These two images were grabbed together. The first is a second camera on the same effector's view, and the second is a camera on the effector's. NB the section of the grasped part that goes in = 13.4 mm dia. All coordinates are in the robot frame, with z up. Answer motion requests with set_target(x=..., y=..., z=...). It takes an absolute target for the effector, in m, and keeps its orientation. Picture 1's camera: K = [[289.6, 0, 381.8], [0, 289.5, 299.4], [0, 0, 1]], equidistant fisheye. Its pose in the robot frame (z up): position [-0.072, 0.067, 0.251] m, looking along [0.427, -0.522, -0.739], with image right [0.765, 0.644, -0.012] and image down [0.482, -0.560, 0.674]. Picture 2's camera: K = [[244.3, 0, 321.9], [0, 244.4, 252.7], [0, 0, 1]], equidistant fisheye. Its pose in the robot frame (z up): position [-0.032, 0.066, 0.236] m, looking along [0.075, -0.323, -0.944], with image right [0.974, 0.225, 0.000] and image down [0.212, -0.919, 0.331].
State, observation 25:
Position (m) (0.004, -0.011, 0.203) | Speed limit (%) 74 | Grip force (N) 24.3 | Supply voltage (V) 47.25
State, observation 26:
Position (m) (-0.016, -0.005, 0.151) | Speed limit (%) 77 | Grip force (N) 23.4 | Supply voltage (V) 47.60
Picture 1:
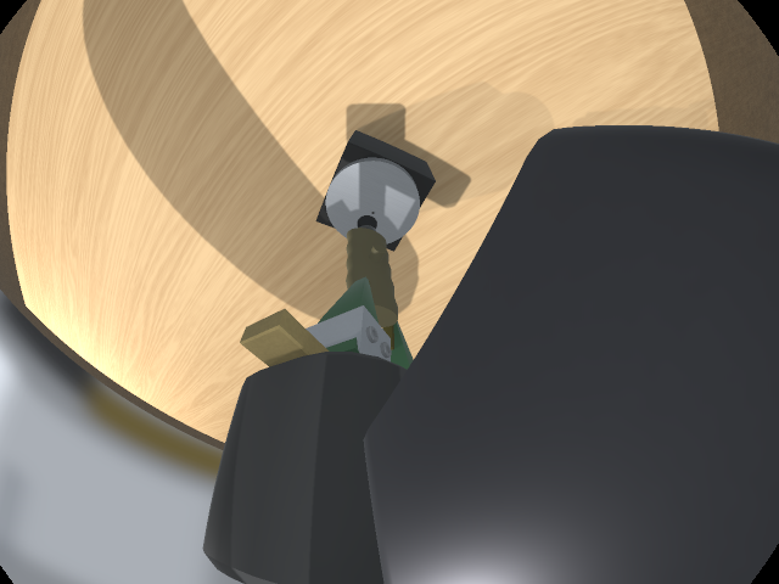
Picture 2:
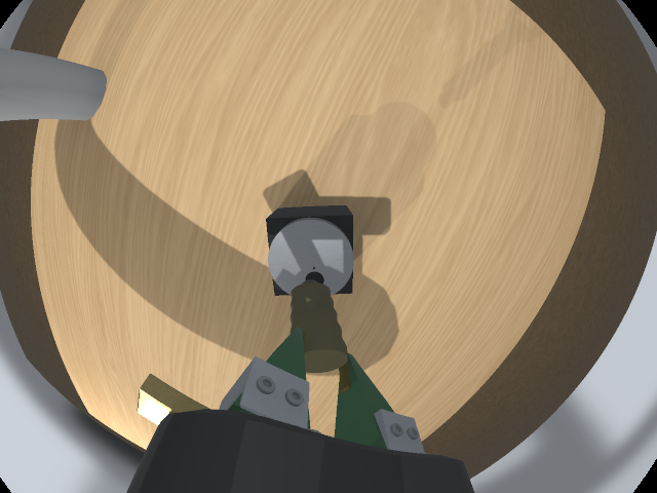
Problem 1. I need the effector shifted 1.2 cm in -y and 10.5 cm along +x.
set_target(x=0.089, y=-0.017, z=0.151)
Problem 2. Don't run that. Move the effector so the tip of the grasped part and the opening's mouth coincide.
set_target(x=-0.012, y=-0.012, z=0.123)
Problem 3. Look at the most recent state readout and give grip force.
23.4 N
